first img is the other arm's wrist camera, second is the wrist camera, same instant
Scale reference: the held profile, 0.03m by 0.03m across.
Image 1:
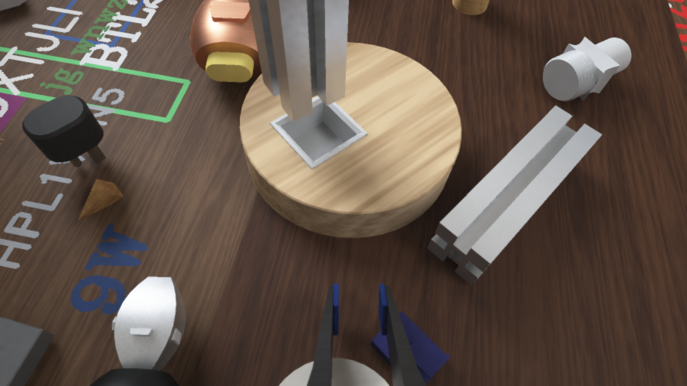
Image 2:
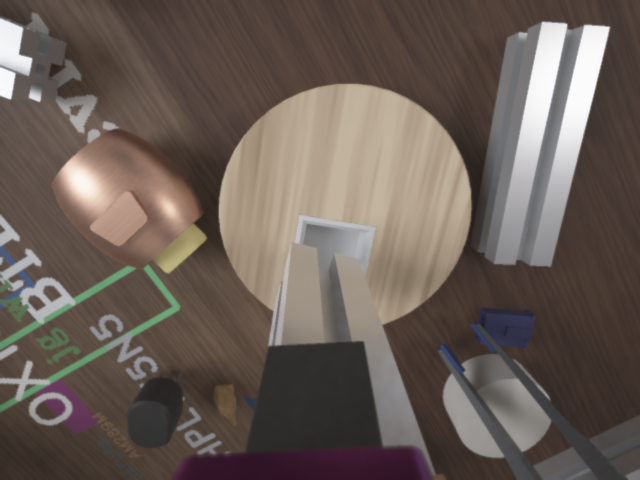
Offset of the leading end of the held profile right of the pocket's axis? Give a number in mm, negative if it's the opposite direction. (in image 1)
-7
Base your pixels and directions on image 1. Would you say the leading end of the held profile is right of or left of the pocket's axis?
Left
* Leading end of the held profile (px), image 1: [303, 89]
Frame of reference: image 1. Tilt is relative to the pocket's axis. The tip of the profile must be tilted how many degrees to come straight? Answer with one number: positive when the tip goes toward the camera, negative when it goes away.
+2°
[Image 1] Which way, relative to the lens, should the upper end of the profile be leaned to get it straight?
Away from the lens
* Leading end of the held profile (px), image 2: [316, 281]
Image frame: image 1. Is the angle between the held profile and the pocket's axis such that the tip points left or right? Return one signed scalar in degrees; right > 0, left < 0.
1
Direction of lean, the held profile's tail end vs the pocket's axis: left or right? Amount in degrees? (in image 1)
Left, 1°
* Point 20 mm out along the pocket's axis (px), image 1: [318, 102]
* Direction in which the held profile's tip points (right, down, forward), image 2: [-0.04, -0.32, 0.95]
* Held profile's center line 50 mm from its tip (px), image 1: [297, 5]
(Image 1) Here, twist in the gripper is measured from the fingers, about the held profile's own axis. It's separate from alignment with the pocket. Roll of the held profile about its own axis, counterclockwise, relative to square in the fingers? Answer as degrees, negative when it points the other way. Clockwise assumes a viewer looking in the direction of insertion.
-19
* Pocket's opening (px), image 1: [318, 127]
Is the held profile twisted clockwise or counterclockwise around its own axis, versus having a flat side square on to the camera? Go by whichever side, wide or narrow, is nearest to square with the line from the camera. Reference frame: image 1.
Counterclockwise
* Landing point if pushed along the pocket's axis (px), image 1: [305, 122]
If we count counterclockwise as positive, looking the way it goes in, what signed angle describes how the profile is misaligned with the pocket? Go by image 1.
-6°
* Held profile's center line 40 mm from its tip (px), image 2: [319, 330]
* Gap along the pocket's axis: 25 mm
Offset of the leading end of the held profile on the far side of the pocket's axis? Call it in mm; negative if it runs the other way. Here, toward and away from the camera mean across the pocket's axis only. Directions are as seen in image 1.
4
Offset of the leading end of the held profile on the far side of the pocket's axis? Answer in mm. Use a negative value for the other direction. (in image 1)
4
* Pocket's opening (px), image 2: [331, 257]
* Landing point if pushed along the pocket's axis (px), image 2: [315, 261]
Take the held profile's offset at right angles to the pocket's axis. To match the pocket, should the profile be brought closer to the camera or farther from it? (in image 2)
Closer
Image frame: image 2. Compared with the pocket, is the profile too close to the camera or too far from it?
Too far
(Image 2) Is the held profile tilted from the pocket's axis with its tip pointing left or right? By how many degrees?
0°
